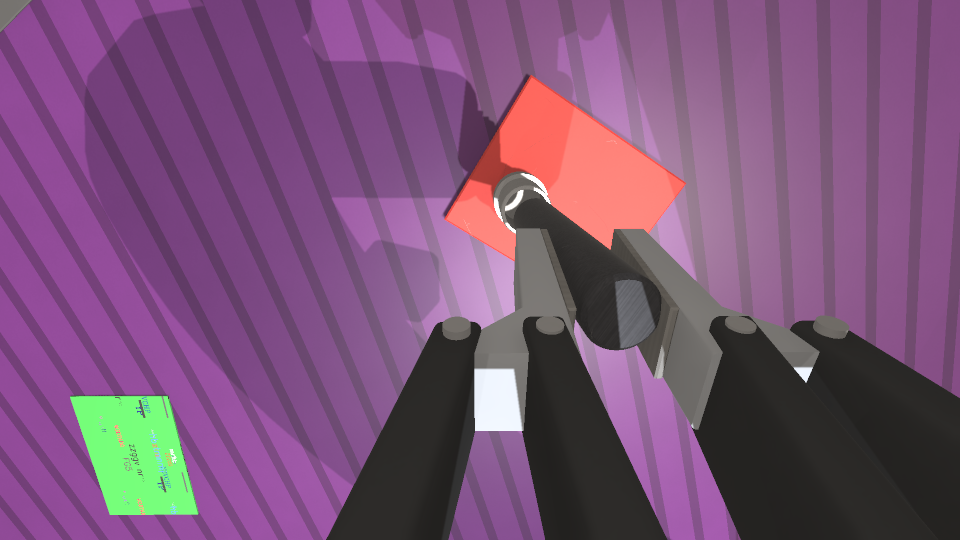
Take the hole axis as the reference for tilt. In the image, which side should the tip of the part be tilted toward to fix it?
Right
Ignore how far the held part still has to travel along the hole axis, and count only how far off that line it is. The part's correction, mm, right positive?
-2.0 mm
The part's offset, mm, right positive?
2.0 mm
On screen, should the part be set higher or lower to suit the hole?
higher
